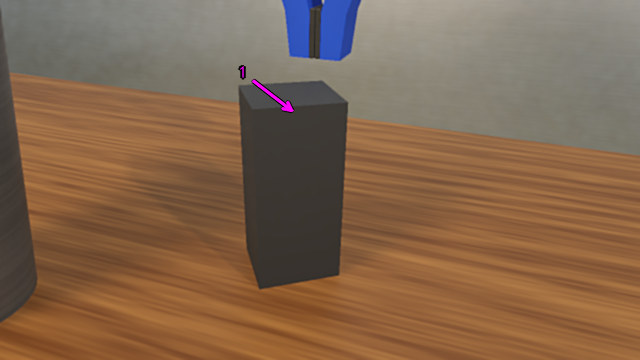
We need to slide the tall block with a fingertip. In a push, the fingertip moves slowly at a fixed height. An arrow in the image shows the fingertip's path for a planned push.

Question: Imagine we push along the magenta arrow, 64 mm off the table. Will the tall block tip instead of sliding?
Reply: Yes
